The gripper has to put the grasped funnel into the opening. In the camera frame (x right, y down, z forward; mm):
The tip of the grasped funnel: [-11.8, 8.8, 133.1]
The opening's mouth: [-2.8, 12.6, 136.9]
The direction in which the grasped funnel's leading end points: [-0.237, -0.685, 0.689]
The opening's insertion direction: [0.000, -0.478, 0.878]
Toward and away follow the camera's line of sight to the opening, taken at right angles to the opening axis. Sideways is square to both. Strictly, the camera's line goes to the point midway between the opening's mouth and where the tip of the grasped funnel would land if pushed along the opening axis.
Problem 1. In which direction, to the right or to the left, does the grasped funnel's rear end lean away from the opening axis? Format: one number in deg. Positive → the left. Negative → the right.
-15
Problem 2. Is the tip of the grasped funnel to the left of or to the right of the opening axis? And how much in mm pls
9.5 mm left
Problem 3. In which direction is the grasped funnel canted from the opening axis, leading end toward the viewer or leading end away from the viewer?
Toward
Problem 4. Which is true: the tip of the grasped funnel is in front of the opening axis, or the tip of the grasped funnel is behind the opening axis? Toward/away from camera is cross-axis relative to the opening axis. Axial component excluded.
In front
